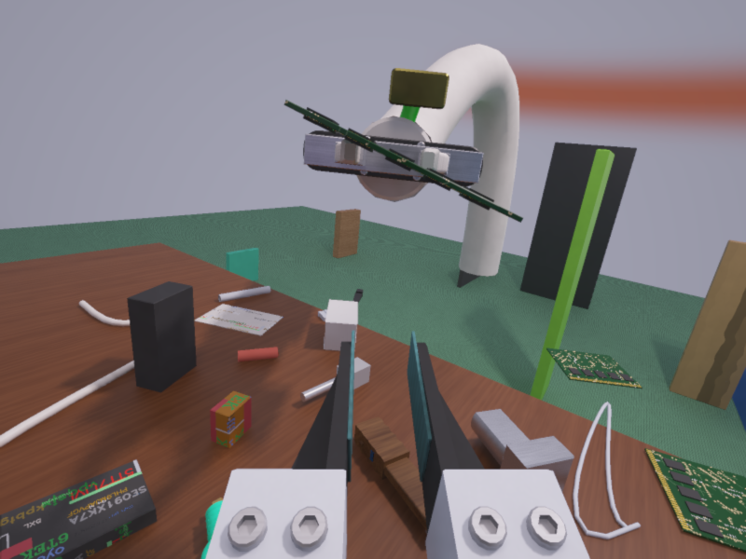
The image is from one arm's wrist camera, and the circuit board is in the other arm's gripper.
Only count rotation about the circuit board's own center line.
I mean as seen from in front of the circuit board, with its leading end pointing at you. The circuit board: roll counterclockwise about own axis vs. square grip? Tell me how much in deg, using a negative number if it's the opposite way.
-19
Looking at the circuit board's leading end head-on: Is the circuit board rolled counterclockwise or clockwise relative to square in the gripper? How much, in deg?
Clockwise, 19 degrees
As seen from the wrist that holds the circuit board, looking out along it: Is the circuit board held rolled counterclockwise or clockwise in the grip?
Counterclockwise
